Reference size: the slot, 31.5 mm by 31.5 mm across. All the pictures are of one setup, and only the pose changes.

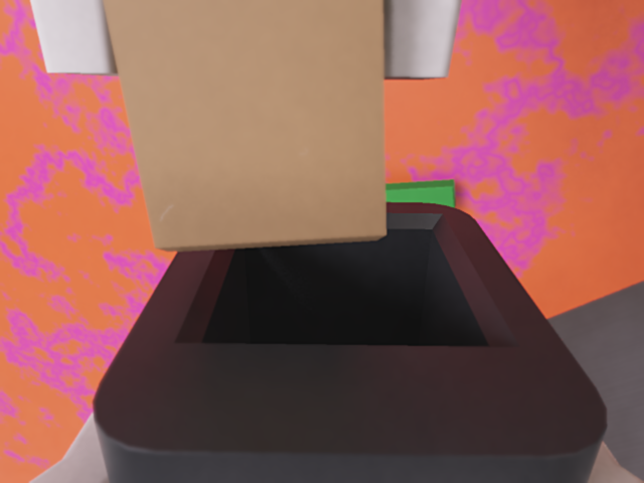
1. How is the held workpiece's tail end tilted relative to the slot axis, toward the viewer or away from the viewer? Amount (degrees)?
Away, 3 deg

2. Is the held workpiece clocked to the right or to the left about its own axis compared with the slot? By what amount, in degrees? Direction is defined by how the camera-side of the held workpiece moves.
0 deg

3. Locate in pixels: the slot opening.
x=341, y=262

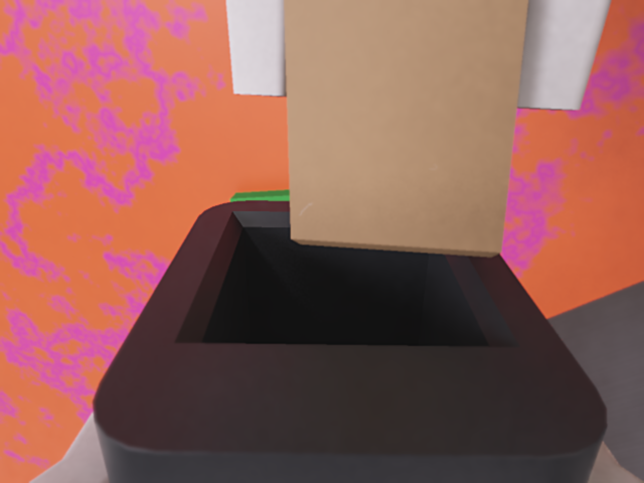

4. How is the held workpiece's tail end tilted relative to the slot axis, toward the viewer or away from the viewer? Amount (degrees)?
Away, 8 deg

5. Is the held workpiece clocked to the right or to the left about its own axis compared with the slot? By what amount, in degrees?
Left, 14 deg

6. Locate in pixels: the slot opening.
x=341, y=262

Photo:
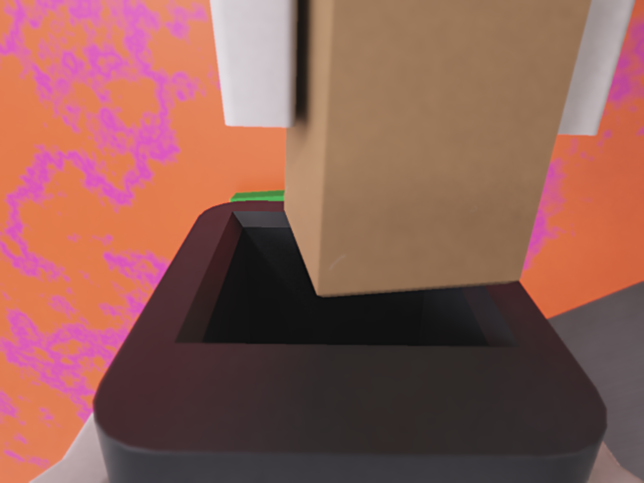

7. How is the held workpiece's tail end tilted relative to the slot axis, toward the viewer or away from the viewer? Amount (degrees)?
0 deg

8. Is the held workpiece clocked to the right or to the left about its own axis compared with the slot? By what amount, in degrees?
Right, 12 deg

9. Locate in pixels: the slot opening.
x=341, y=262

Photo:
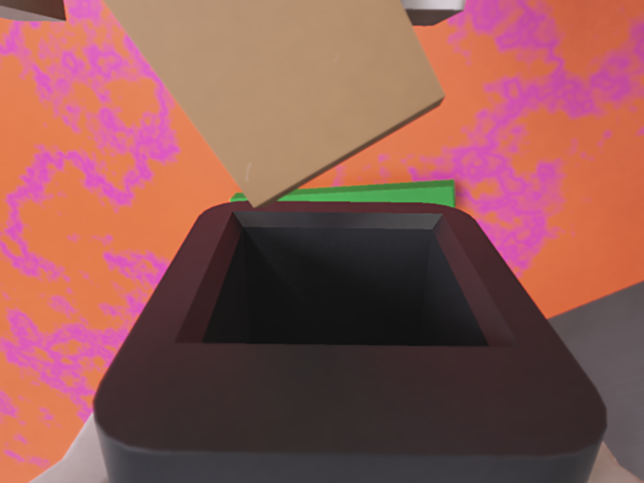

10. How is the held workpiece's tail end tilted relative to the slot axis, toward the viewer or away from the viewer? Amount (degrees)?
Toward, 3 deg

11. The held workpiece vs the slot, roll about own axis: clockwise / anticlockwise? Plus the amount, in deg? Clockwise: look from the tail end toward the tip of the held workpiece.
0 deg

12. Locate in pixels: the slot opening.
x=341, y=262

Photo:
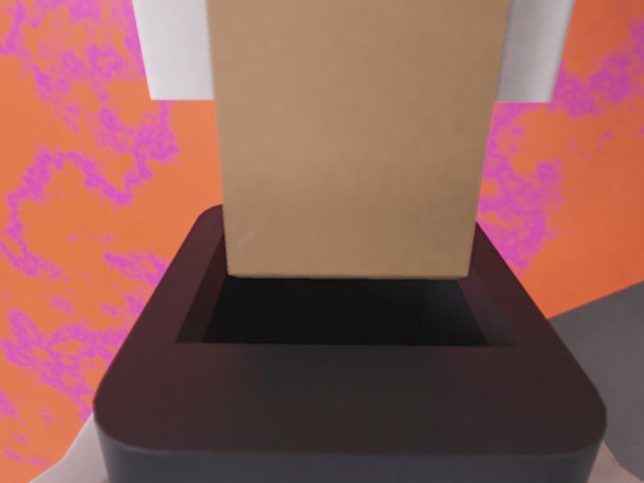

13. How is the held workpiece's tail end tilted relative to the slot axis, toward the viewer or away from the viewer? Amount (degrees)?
0 deg

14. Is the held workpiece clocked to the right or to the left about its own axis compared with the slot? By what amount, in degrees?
0 deg

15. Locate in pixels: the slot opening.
x=341, y=262

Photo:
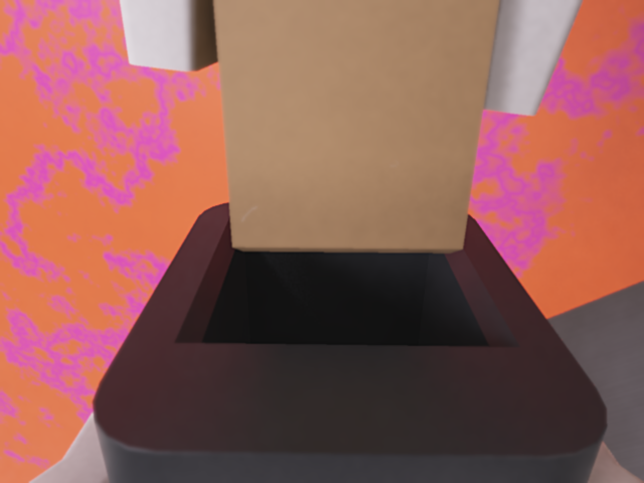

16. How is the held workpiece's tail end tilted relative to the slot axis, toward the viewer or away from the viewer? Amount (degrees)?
0 deg

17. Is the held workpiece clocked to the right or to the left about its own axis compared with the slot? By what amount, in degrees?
0 deg

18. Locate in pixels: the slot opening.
x=341, y=262

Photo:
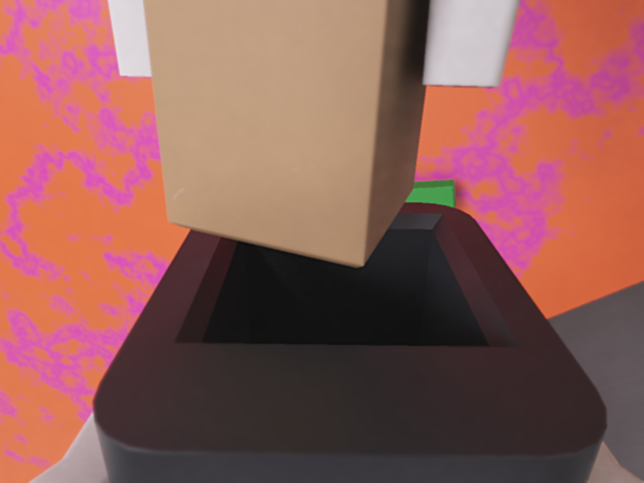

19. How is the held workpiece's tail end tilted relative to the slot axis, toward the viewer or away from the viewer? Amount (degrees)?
Toward, 1 deg

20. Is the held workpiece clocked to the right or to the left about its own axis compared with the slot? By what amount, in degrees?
Left, 22 deg

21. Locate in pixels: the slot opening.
x=341, y=262
